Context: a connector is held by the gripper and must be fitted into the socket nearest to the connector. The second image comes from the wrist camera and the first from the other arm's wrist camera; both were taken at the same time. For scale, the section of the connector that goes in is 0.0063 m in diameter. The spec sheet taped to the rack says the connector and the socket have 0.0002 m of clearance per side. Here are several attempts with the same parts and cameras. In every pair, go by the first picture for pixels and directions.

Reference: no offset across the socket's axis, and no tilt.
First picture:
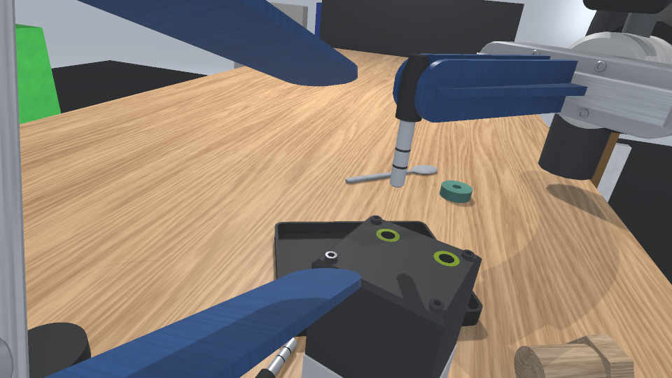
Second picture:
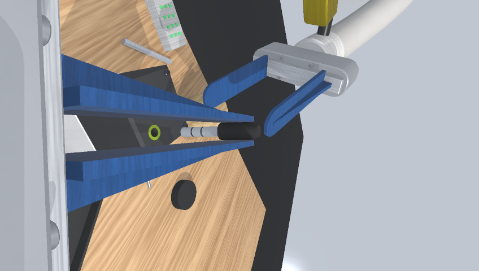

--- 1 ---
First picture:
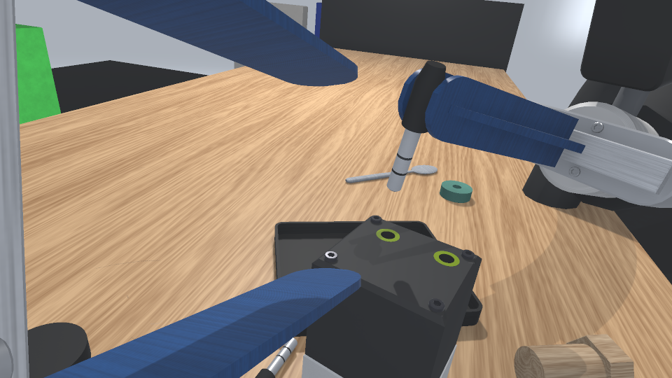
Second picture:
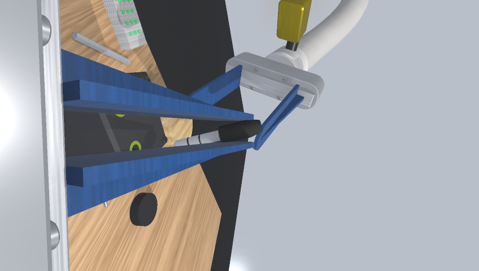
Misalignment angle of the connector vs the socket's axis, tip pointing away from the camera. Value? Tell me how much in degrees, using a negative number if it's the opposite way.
9
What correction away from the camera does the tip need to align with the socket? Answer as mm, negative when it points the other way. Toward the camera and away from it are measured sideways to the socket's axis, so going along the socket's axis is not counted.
4

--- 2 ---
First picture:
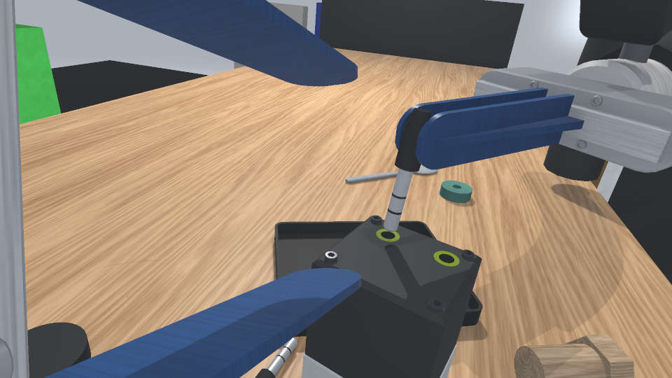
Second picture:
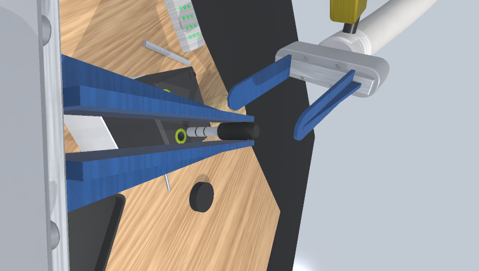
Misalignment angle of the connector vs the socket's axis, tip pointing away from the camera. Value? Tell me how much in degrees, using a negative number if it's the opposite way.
-5
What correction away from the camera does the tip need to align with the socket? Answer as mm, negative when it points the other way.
4

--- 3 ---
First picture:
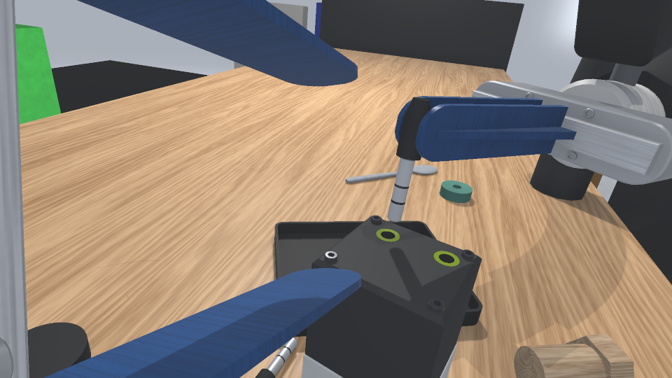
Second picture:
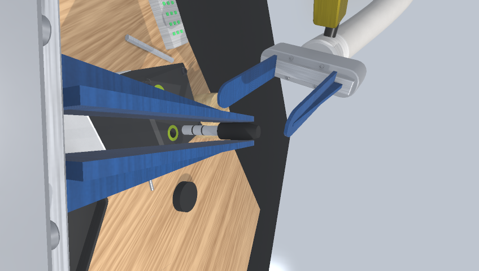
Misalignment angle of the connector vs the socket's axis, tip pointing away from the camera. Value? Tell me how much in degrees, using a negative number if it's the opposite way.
-5
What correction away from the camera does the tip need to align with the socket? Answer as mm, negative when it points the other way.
1

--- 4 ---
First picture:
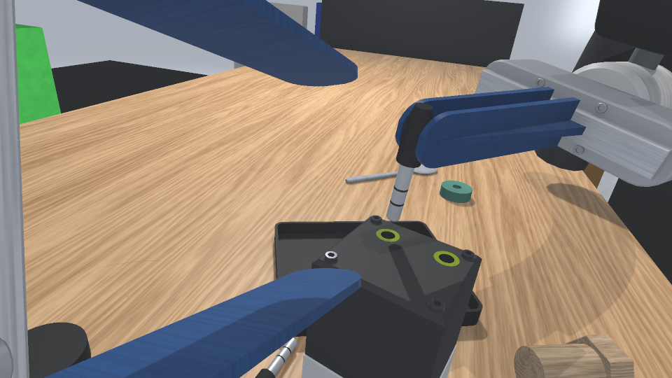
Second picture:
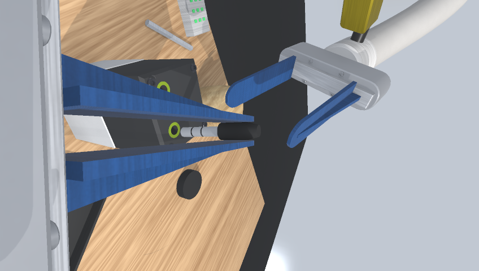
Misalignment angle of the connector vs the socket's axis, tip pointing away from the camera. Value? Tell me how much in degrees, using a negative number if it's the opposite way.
7
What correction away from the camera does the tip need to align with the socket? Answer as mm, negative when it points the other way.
-1
